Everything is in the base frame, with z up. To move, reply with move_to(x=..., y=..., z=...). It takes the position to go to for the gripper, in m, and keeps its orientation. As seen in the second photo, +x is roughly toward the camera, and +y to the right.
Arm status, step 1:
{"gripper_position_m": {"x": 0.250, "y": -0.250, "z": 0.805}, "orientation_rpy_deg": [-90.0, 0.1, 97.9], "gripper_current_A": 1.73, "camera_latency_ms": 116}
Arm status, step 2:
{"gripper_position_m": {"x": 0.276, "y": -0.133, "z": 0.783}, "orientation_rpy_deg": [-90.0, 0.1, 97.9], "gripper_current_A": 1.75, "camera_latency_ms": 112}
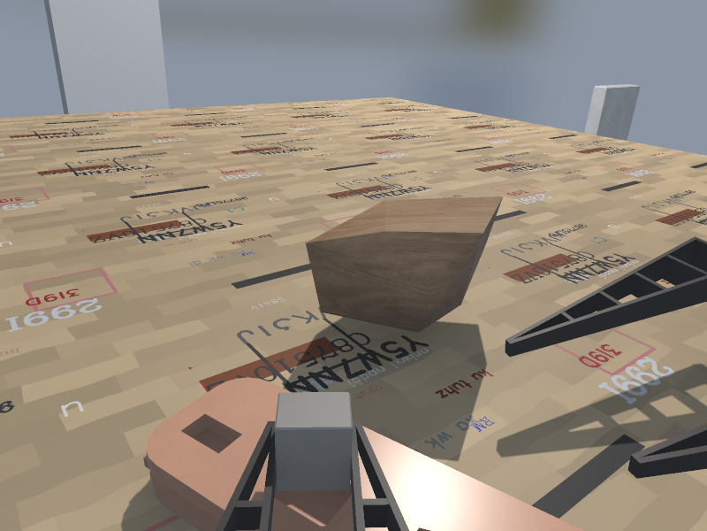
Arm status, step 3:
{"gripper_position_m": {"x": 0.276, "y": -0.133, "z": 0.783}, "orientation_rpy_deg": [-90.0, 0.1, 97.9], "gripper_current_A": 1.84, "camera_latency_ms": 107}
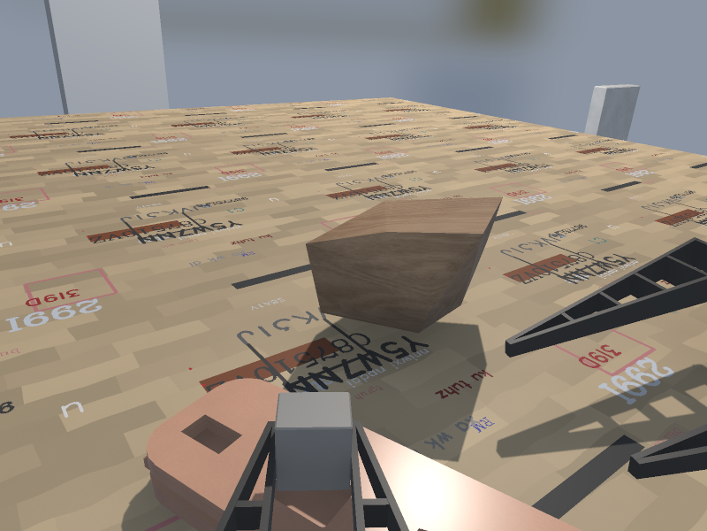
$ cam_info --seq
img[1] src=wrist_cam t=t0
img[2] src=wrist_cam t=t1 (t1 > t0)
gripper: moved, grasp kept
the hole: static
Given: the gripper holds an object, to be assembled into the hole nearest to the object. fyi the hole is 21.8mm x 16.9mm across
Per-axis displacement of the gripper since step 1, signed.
{"x": 0.026, "y": 0.117, "z": -0.022}
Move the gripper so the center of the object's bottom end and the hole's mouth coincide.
move_to(x=0.277, y=-0.134, z=0.776)
